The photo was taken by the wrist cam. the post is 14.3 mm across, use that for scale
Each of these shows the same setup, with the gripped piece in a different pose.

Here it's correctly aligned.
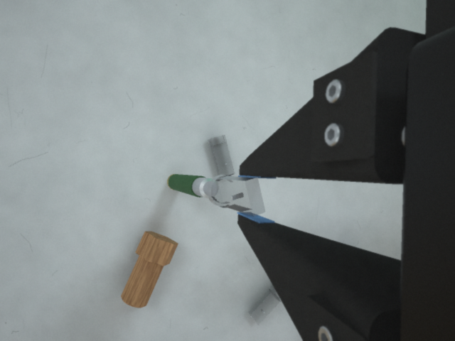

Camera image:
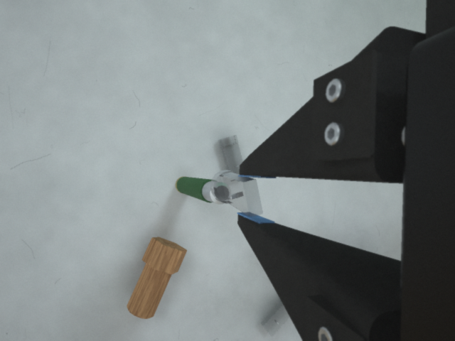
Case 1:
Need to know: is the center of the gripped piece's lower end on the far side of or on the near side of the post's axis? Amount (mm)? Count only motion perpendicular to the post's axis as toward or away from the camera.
0 mm

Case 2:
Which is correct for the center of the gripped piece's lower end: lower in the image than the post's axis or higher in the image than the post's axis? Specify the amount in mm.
Higher, 5 mm

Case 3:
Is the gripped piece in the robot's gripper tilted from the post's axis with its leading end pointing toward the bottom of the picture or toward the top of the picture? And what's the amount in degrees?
Up, 5.4°

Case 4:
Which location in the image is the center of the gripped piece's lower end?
(225, 185)

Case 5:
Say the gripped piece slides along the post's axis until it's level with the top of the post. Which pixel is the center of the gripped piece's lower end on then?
(223, 185)

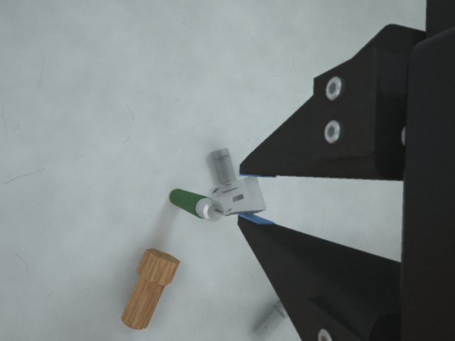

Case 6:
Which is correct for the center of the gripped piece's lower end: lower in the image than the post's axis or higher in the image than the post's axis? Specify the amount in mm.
Higher, 8 mm

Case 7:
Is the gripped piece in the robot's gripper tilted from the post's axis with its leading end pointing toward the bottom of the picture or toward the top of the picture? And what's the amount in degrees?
Down, 9.2°

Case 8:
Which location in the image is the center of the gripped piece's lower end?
(221, 200)

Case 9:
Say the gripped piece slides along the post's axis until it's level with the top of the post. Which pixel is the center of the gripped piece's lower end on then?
(214, 198)

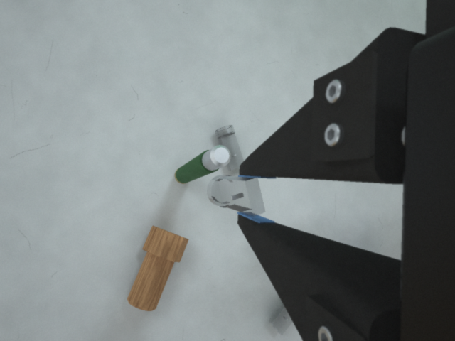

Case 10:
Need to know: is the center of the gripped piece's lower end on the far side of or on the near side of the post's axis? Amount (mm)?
Near side, 9 mm

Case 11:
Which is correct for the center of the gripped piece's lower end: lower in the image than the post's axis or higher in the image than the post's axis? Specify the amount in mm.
Lower, 21 mm

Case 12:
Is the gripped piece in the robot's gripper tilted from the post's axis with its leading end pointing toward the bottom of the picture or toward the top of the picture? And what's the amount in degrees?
Up, 7.8°

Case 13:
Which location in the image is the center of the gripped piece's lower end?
(221, 190)

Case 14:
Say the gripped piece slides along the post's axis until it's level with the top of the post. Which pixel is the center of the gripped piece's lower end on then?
(220, 190)

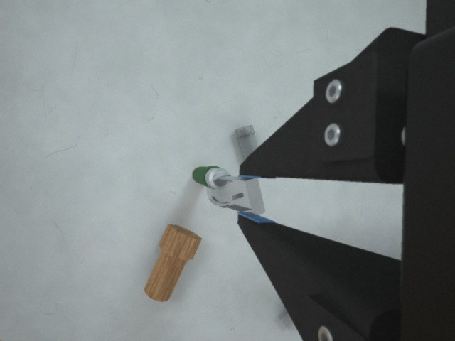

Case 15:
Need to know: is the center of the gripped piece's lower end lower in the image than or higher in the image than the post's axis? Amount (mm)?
Lower, 7 mm

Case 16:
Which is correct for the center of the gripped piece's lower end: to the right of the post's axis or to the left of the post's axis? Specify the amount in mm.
0 mm

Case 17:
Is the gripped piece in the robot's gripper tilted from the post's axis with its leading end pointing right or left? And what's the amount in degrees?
Left, 10.6°

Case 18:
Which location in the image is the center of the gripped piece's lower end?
(221, 190)

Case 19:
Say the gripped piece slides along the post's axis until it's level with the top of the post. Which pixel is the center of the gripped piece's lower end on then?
(220, 190)
